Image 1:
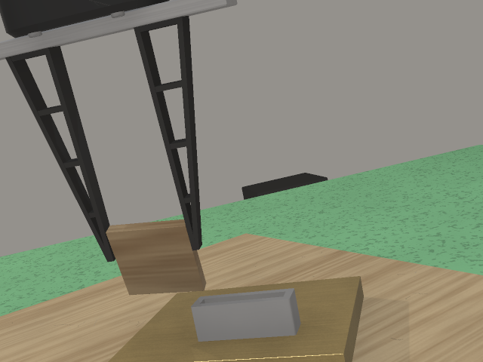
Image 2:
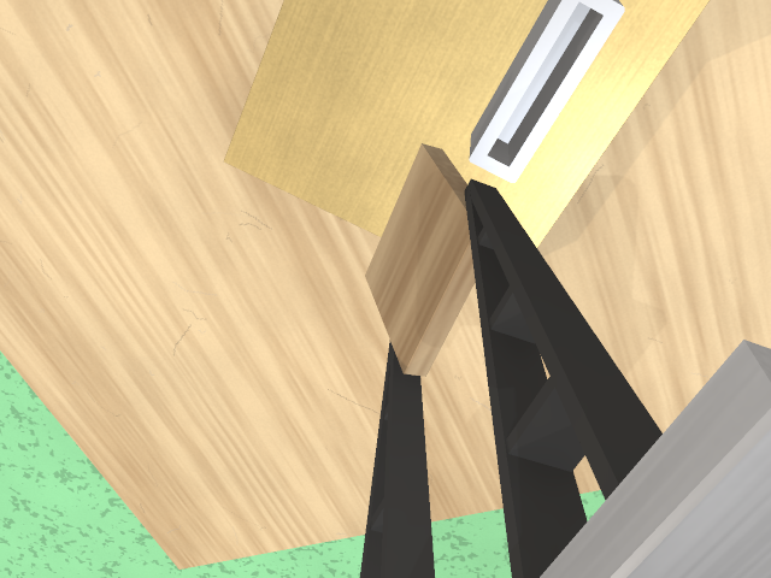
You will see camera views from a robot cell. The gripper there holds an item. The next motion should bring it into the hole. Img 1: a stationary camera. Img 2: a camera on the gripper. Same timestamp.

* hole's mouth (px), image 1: (242,297)
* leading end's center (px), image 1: (167,289)
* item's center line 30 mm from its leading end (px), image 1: (150,236)
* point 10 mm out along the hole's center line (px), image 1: (237,274)
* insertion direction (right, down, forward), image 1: [0.19, 0.97, 0.14]
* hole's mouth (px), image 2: (542,89)
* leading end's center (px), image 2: (401,214)
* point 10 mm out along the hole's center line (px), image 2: (545,104)
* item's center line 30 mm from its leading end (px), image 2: (441,289)
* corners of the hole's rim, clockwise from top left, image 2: (579,1), (603,15), (509,166), (487,155)
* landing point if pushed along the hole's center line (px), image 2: (402,210)
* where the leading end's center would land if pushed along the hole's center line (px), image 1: (168,293)
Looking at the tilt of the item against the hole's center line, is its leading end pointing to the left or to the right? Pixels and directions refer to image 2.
left
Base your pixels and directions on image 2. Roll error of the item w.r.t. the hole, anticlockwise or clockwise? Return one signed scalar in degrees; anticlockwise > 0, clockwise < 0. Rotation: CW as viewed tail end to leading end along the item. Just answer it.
4
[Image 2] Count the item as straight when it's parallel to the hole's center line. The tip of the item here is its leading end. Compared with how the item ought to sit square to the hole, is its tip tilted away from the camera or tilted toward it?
Toward it
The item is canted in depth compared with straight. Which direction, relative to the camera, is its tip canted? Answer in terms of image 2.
Toward the camera
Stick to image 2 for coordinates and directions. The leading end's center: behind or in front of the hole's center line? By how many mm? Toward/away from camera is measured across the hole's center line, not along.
behind, 29.9 mm
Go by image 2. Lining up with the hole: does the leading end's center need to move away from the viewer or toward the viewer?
toward
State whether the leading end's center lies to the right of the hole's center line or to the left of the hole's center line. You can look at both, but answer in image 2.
left
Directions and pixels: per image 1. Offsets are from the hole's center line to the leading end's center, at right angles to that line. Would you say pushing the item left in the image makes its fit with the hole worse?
Yes
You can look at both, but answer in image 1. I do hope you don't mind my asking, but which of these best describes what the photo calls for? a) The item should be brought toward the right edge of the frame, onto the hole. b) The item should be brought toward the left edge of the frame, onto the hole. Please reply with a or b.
a
